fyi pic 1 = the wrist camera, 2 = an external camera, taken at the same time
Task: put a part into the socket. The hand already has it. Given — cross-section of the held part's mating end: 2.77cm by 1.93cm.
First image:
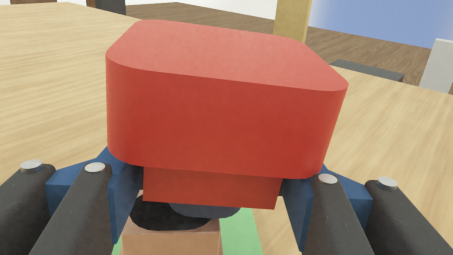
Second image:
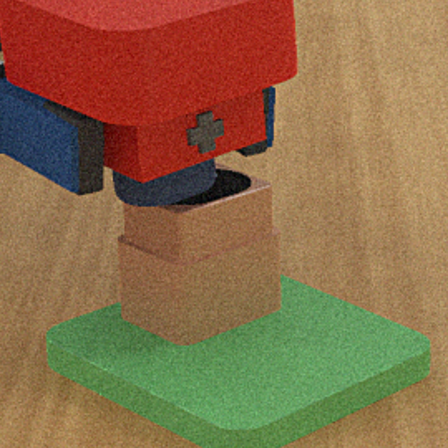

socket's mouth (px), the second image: (198, 186)
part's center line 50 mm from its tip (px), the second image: (147, 7)
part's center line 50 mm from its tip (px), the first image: (223, 67)
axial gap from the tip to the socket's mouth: 2.8 mm
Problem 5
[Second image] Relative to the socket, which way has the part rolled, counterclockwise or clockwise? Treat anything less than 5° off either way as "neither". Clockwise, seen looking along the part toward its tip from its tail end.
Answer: neither
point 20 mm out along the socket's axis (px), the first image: (172, 161)
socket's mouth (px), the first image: (172, 208)
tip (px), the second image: (166, 187)
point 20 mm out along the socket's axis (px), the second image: (196, 116)
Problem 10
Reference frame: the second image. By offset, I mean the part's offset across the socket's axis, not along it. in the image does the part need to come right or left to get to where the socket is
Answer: right
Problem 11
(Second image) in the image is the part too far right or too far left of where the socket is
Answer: too far left
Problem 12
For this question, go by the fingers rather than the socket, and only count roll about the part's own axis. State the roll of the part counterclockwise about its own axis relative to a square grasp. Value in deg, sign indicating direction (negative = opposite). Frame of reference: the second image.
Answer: 3
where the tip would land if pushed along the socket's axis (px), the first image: (204, 206)
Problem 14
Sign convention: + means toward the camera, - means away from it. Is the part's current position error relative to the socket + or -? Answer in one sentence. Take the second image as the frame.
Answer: The error is +.
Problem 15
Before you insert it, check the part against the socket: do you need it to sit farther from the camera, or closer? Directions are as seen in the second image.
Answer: Farther
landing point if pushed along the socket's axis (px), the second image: (166, 197)
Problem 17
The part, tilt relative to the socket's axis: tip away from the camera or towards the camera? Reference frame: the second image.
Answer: away
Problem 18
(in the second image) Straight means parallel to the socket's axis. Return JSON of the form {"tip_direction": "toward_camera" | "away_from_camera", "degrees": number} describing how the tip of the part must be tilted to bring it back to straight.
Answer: {"tip_direction": "toward_camera", "degrees": 3}
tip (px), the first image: (204, 200)
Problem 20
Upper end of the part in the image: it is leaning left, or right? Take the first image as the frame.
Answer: right
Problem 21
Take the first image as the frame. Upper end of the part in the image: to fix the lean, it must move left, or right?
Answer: left
